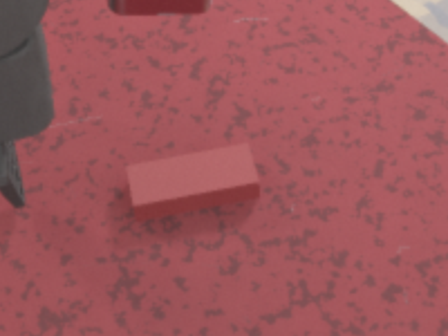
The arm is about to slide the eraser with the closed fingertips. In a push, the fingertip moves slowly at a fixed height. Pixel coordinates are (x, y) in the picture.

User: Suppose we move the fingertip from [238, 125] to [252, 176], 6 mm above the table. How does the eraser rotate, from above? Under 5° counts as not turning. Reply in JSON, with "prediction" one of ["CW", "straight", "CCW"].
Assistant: {"prediction": "CW"}
